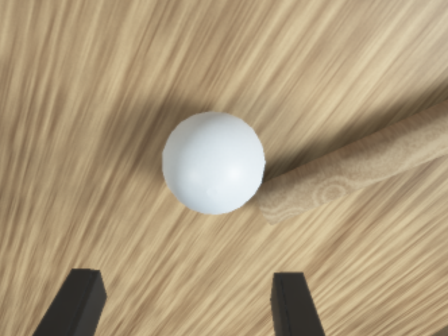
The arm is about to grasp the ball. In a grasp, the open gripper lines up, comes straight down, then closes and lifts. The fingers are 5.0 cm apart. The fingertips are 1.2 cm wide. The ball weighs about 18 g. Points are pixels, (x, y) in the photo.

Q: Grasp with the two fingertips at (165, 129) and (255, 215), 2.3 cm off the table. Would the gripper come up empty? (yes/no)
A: no
